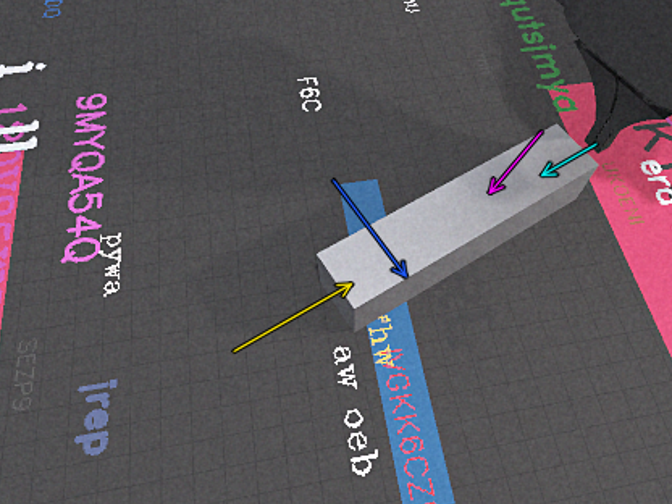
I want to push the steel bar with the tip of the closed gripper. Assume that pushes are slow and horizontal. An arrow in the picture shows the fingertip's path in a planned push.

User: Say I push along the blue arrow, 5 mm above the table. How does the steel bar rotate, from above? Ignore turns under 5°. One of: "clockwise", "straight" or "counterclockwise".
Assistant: counterclockwise
